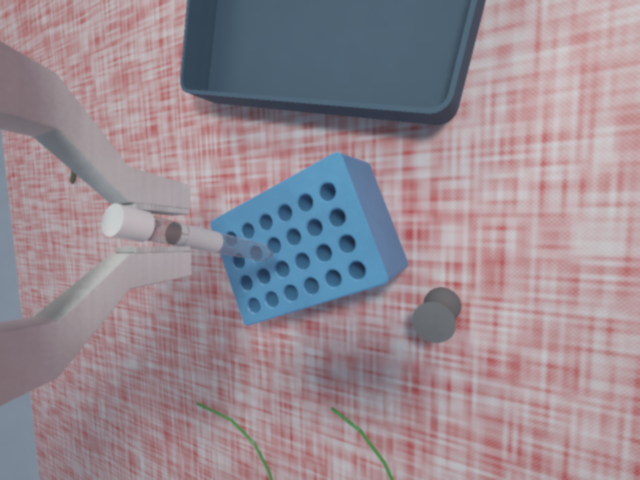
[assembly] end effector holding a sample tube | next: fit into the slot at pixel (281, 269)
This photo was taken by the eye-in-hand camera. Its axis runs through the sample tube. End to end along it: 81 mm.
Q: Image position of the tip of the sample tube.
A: (271, 254)
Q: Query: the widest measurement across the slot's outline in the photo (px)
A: 16 px
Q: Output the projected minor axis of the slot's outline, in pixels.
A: 13 px
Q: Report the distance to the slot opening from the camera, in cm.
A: 18.4 cm
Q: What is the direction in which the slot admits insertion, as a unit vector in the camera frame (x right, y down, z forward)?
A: [0.46, -0.09, 0.88]
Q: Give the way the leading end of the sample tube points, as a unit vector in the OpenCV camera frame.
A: [0.43, 0.16, 0.89]
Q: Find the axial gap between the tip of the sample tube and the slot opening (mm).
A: 16 mm
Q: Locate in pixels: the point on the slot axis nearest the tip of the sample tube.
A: (263, 274)
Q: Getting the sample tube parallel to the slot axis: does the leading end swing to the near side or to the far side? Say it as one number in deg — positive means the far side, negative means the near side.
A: -5
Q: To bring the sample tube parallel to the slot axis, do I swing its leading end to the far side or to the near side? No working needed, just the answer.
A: Near side
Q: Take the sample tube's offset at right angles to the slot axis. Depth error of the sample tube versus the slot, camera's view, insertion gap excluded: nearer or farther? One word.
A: nearer
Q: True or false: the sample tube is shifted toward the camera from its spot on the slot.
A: True
